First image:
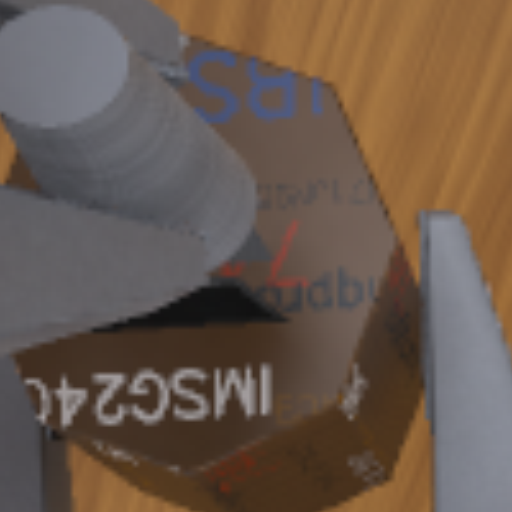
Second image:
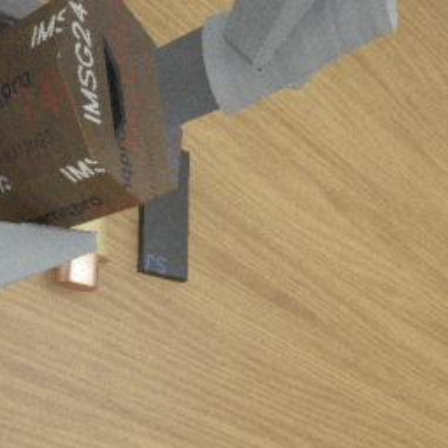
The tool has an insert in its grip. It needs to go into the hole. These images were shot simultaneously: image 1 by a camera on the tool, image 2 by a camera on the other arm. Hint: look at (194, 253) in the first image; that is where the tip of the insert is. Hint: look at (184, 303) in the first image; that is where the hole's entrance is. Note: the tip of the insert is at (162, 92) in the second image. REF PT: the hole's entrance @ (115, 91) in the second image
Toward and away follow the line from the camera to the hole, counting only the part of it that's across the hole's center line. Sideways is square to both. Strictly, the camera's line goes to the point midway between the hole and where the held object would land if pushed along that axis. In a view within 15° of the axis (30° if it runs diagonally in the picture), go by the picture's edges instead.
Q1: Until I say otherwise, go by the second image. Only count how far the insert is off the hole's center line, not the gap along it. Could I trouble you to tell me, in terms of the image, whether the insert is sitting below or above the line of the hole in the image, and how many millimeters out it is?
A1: Below, 3.1 mm
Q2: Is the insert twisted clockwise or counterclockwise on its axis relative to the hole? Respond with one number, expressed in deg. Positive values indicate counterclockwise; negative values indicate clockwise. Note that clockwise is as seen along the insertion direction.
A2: 0
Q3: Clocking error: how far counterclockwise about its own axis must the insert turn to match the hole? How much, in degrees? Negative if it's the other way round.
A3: 0
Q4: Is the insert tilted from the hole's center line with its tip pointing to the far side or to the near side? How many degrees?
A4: 0 degrees
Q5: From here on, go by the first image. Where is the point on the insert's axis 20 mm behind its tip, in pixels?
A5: (125, 161)
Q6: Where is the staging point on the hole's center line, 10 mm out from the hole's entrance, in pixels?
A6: (154, 266)
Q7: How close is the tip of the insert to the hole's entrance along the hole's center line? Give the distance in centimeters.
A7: 0.81 cm
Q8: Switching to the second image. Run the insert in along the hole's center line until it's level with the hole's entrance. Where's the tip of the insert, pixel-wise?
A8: (123, 110)
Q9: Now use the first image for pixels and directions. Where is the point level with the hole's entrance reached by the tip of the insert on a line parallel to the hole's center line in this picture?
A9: (216, 283)
